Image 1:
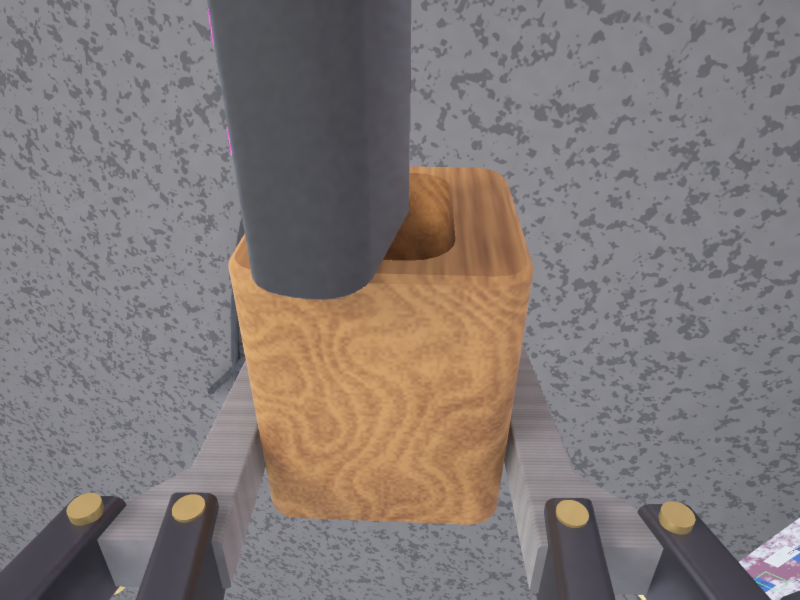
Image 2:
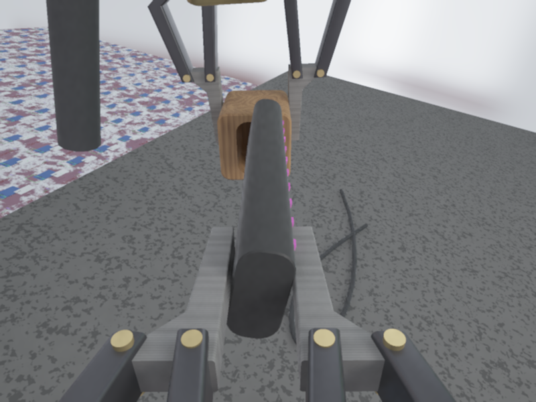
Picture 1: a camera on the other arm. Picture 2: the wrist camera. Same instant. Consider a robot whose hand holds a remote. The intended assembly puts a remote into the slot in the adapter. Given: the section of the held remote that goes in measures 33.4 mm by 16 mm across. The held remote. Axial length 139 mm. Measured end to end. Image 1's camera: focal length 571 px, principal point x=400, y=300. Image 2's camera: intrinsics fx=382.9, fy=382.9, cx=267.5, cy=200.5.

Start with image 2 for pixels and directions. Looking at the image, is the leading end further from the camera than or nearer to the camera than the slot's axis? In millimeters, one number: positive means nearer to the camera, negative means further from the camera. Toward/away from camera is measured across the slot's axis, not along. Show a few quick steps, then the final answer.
Image 2: leading end at x=264, y=126, slot at x=250, y=149
Image 1: leading end at x=338, y=238, slot at x=402, y=209
Let g be the gap along the axis, d the offset away from image 2's camera, and s the offset to the right in image 2
s ≈ 7.2 mm
In image 2 it looks -13.8 mm out along the axis: 0.39 g + 0.92 d - 0.04 s = -13.8
In image 1 it looks -4.1 mm out along the axis: 0.91 g + 0.41 d + 0.05 s = -4.1
Solving: g = 2.1 mm, d = -15.6 mm
Answer: +15.6

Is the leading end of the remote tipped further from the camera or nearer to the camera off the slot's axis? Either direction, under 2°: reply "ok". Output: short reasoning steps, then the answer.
If it were straight, the remote would be seen about 20° from end-on
It's seen about 20° from end-on
Its back end leans 20 - 20 = 0°
Answer: ok

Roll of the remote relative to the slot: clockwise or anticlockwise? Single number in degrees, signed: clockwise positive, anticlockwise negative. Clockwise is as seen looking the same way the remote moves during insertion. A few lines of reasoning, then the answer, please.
Across its leading end, its midline runs from x=251, y=124 to x=277, y=129
Matched to the slot, that would run from x=251, y=126 to x=277, y=126
So it's rolled about 11° clockwise
Answer: +11

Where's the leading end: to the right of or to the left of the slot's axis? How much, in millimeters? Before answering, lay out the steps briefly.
Leading end at x=264, y=126, slot at x=250, y=149
Gap along the axis ≈ 2.1 mm
Pushed straight in, it lands at x=264, y=125
Its miss has a component of 12.0 px to the right
Scale that way ≈ 1.66 px/mm
Offset = 12.0 / 1.66 = 7.2 mm
Answer: 7.2 mm right

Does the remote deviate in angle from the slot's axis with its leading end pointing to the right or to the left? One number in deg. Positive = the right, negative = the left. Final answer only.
0

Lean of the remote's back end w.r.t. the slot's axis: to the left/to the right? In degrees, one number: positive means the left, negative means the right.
0

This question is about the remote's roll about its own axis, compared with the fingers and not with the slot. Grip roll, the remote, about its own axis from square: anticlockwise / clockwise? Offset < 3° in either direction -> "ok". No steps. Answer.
Clockwise
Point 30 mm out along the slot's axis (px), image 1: x=403, y=11
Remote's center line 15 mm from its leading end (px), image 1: x=332, y=135
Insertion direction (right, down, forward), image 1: [0.00, 0.83, 0.55]
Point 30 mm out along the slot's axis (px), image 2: x=248, y=170
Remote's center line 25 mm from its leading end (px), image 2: x=264, y=142
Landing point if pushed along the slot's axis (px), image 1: x=339, y=251
